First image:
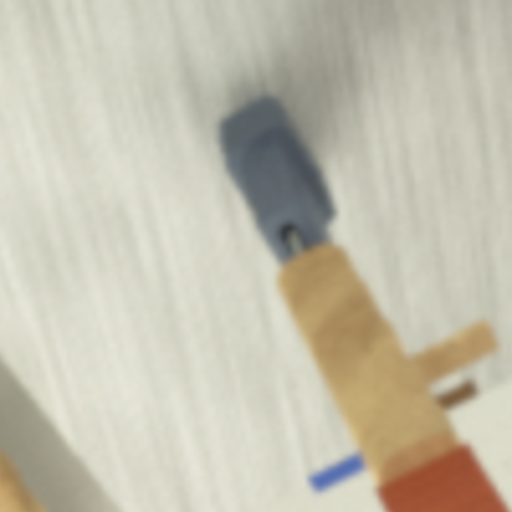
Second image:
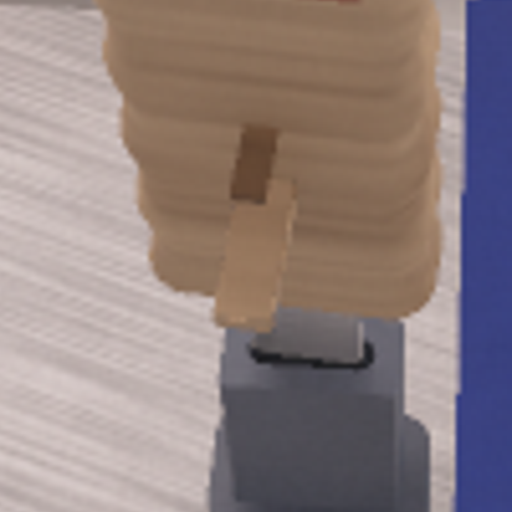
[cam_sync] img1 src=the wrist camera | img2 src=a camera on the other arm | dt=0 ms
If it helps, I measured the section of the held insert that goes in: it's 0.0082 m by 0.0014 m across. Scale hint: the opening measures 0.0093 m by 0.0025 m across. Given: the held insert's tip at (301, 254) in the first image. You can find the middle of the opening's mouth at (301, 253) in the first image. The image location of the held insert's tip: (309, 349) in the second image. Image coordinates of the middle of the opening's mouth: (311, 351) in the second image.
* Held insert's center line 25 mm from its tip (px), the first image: (351, 345)
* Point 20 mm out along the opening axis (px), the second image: (301, 207)
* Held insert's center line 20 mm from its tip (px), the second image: (295, 231)
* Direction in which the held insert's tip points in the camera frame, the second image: [0.02, 0.57, 0.82]
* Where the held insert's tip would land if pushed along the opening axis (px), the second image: (309, 351)
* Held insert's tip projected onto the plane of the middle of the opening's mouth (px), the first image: (301, 254)
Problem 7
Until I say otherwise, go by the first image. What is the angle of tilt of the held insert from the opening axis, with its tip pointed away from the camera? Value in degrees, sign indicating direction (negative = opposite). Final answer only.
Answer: 1.2
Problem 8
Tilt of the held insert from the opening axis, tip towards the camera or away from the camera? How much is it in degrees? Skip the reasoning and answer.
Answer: 1.2° away
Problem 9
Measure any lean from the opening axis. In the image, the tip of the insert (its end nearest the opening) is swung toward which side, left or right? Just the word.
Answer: left
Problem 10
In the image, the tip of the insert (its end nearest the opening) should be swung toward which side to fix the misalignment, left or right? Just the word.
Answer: right
